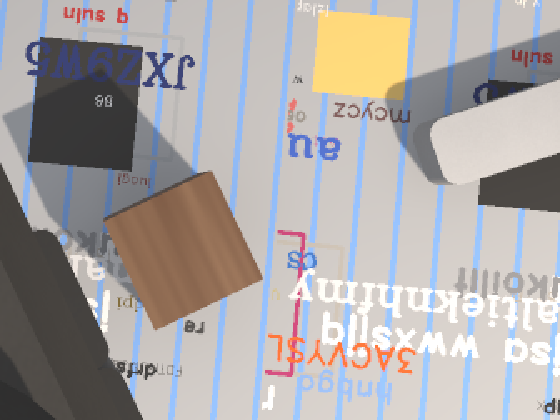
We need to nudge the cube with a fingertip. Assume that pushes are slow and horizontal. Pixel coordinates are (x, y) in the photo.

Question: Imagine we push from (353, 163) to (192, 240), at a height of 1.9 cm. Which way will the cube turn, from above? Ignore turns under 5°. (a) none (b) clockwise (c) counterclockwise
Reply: a
